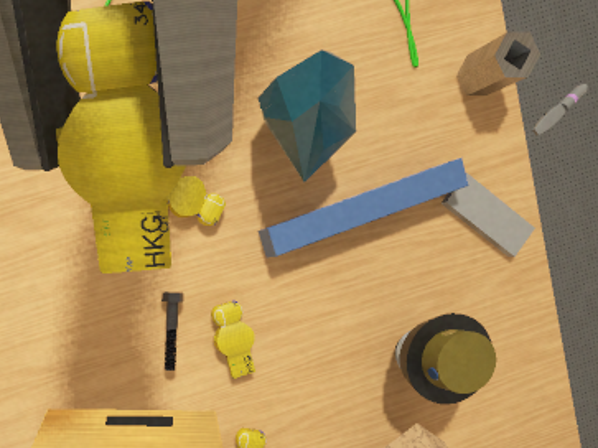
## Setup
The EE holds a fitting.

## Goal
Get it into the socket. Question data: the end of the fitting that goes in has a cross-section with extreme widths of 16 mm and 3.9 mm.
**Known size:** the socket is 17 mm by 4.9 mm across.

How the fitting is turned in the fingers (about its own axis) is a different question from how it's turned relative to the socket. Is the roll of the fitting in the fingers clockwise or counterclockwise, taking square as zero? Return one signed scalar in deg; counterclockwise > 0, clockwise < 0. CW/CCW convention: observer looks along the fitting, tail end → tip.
21
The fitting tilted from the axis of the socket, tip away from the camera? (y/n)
Yes
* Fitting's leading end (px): [136, 267]
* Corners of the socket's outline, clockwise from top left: [106, 415], [173, 416], [173, 426], [105, 425]
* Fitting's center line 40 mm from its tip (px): [115, 68]
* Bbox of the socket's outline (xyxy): [105, 415, 173, 426]
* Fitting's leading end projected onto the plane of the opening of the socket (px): [138, 420]
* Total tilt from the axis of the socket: 9°
